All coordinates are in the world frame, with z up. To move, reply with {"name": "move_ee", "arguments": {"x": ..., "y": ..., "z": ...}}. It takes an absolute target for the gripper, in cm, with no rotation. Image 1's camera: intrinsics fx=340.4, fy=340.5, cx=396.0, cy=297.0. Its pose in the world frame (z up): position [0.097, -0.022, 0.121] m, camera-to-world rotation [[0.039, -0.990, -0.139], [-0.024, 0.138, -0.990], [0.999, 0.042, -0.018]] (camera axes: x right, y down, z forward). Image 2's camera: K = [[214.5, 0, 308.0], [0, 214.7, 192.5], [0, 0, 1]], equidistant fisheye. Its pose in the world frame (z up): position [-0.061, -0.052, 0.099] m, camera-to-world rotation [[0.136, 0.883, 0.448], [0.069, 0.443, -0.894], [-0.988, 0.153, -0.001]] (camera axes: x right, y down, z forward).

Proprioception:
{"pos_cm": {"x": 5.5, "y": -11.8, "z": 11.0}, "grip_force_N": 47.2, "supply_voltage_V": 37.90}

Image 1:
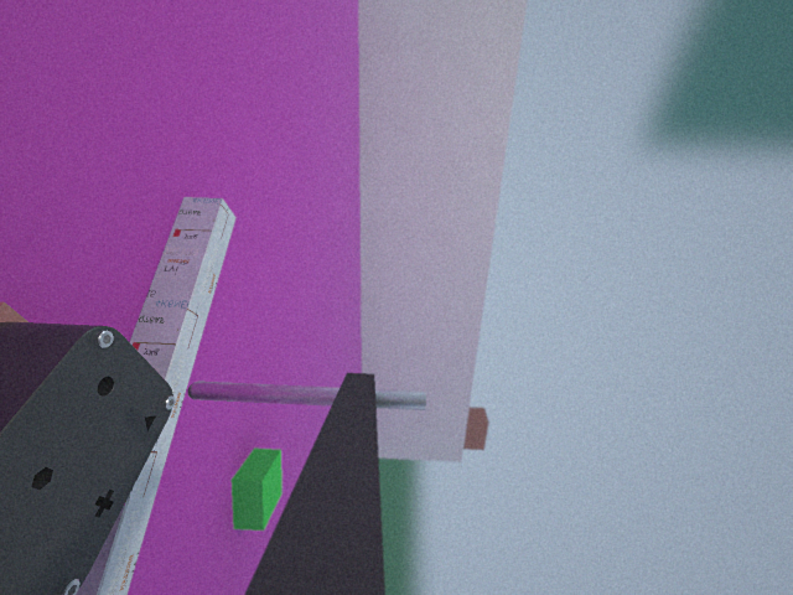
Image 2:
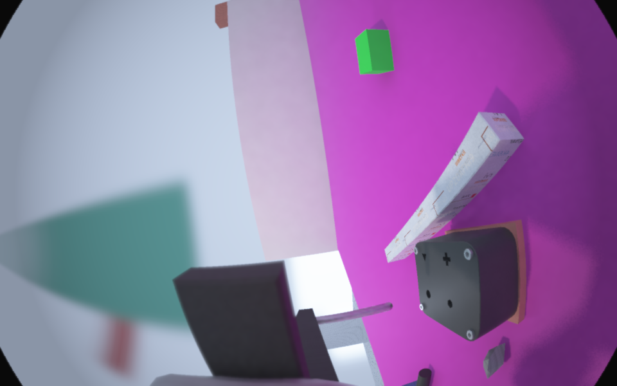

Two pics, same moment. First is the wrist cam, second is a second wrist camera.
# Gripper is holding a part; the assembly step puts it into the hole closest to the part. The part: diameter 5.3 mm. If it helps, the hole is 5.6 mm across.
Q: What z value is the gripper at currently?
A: 11.0
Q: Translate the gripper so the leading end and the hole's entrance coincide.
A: {"name": "move_ee", "arguments": {"x": 5.5, "y": -11.8, "z": 8.5}}
